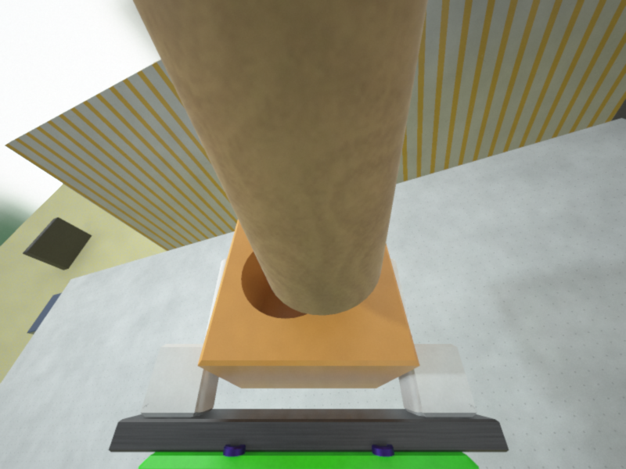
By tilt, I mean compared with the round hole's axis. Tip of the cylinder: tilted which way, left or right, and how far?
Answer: 7° to the right

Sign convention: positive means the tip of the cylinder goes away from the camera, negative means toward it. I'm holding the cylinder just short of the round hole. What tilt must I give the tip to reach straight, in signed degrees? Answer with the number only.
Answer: 4

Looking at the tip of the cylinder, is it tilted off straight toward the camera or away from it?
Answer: Toward

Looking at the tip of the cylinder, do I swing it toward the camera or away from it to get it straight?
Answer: Away

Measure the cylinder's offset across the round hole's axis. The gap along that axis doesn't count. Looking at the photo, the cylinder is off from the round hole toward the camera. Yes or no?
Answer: Yes

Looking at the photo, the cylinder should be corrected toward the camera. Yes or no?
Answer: No

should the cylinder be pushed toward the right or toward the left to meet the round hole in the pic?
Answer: toward the left
